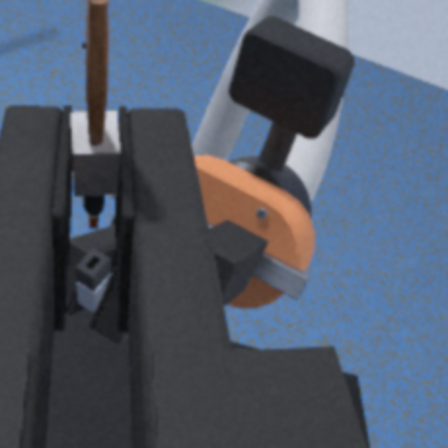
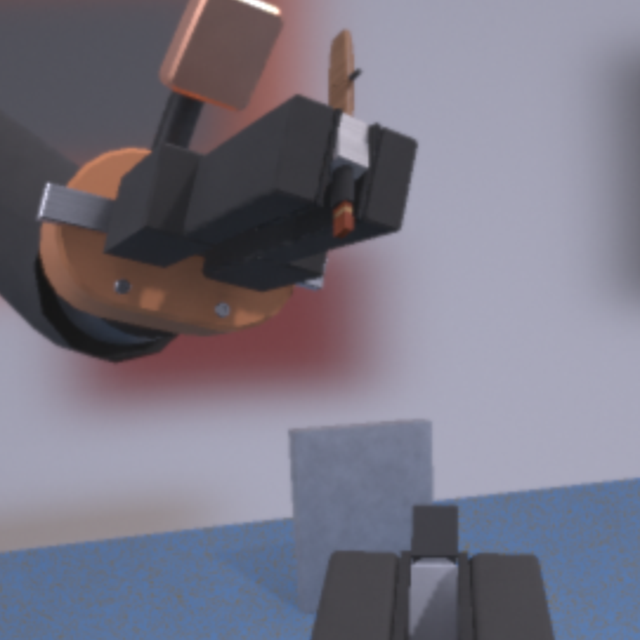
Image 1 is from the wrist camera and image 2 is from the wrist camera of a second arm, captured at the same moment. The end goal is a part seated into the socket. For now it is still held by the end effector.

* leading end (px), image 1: [93, 220]
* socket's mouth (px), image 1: [92, 262]
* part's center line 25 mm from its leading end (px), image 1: [94, 147]
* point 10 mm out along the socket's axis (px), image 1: [91, 244]
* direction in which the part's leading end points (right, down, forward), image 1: [-0.02, 0.66, 0.75]
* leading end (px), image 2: [343, 233]
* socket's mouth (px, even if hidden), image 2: [435, 511]
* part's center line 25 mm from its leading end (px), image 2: [342, 142]
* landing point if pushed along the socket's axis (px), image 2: [323, 543]
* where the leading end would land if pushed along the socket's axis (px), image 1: [102, 354]

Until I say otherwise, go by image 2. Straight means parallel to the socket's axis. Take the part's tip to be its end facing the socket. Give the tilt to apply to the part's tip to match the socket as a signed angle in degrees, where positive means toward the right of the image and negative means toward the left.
-5°

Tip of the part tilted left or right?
Right

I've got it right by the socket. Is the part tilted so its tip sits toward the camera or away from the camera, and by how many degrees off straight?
Tip toward the camera, 3°

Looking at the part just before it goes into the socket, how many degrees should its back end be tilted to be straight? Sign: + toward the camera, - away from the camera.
+3°

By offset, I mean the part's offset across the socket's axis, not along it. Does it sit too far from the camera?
Yes.

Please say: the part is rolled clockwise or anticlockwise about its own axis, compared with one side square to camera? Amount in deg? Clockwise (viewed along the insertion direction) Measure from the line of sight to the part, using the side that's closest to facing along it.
Can't tell exactly from this view: somewhere between 10° clockwise and 49° anticlockwise. A closer look or another angle would help.

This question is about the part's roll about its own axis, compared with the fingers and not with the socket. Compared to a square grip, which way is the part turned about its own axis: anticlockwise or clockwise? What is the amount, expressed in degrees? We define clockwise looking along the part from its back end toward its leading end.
Can't tell exactly from this view: somewhere between 19° clockwise and 20° anticlockwise. A closer look or another angle would help.

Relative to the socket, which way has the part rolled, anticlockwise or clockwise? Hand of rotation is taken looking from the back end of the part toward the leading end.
anticlockwise

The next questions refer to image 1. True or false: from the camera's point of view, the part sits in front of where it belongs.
True

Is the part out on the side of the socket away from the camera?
No
